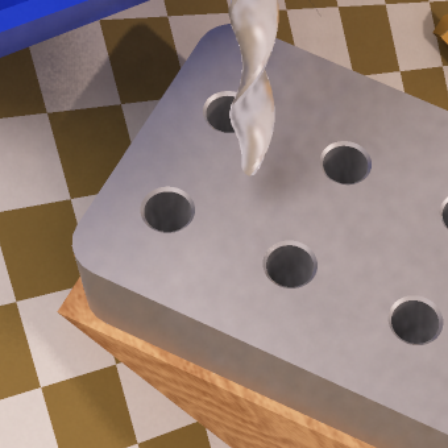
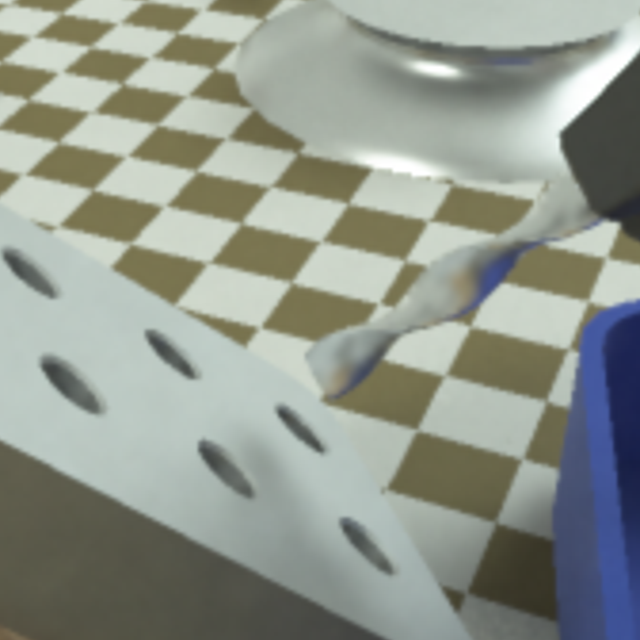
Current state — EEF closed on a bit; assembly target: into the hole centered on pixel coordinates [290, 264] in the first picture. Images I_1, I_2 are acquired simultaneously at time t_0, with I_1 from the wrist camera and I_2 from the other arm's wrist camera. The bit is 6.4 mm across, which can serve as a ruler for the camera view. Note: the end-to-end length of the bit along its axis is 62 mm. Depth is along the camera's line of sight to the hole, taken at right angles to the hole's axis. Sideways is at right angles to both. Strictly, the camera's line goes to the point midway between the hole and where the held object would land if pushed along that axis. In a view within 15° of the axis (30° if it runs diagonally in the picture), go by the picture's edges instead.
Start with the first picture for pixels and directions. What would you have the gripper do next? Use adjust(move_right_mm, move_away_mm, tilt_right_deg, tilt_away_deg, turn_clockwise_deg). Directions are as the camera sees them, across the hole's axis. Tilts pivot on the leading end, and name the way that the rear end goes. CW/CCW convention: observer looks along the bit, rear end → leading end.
adjust(6.9, -11.4, 1, -13, 0)
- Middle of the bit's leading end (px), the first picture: (251, 161)
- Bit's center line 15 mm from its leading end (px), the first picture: (252, 75)
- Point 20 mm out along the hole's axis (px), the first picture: (299, 189)
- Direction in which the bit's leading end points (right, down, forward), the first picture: [-0.07, 0.58, 0.81]
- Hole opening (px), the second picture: (173, 354)
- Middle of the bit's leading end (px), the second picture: (318, 376)
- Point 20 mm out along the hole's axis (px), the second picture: (288, 223)
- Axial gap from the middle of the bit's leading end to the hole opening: 0.0093 m
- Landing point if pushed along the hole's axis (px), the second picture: (263, 435)
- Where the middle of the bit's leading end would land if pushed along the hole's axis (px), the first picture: (249, 196)
